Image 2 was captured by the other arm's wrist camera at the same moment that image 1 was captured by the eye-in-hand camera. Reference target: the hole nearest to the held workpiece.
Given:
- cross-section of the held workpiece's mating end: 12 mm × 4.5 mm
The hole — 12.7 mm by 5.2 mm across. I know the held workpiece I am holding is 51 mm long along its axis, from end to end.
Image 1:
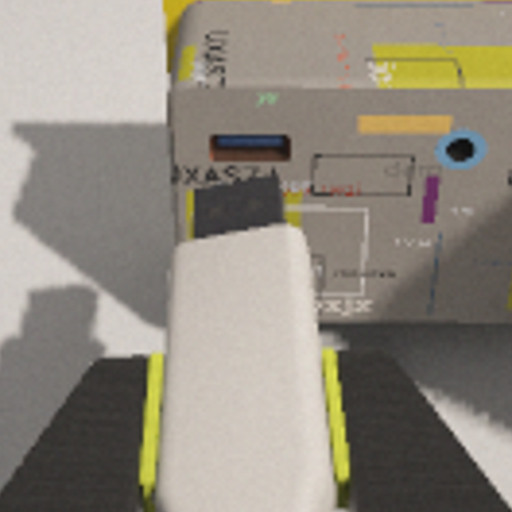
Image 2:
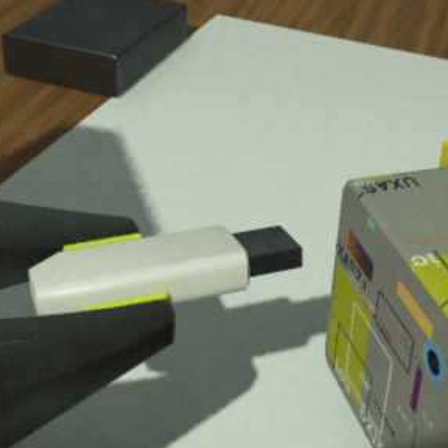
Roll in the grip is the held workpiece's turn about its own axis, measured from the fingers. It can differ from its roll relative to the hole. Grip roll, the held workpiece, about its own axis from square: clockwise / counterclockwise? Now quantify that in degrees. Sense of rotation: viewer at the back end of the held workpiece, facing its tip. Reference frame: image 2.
12 degrees counterclockwise
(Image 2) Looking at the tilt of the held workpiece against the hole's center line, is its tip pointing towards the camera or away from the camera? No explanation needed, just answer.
Away
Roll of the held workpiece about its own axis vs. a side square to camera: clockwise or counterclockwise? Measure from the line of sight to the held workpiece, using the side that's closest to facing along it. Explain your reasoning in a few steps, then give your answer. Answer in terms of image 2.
Across its tip, its midline runs from (291, 235) to (291, 255)
Square to the camera, that would run from (289, 234) to (293, 256)
So it's rolled about 26° clockwise
Answer: Clockwise
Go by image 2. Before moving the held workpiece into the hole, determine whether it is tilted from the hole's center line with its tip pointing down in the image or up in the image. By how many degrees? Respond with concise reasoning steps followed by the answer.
Tip at (291, 245)
50 mm back along its center line: (38, 292)
If it were straight, that would be at (37, 284)
The difference has a component of 7.5 px down in the image
At about 5.5 px/mm, that's 7.5 / 5.5 = 1.4 mm
Its back end leans asin(1.4 / 50) = 2° that way, so its tip points up in the image
Answer: 2 degrees up
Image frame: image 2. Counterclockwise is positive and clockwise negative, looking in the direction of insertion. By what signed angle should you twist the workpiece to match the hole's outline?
-12°
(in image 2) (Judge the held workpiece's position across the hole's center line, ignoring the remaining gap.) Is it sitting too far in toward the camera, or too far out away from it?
Too far in toward the camera
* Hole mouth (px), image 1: (250, 148)
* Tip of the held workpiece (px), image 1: (239, 192)
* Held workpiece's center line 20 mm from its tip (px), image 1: (241, 302)
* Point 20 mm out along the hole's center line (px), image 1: (246, 240)
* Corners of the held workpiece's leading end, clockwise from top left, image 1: (193, 187), (278, 172), (284, 196), (201, 211)
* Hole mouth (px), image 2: (360, 255)
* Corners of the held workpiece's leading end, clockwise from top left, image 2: (280, 224), (303, 246), (303, 267), (280, 244)
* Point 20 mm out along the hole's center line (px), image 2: (269, 270)
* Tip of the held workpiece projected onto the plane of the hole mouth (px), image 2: (360, 234)
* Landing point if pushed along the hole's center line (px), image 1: (242, 126)
